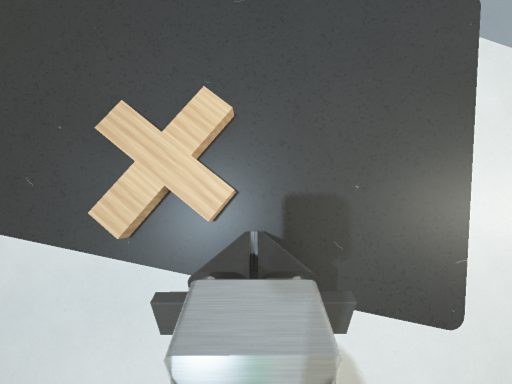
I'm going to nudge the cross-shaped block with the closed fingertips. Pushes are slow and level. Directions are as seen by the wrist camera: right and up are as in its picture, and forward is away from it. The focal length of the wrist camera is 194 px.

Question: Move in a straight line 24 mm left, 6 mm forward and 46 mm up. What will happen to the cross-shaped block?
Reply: It slides, and turns counterclockwise by about 15° (seen from above).

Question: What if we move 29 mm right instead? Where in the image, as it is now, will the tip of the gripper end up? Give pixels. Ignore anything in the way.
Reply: [296, 238]
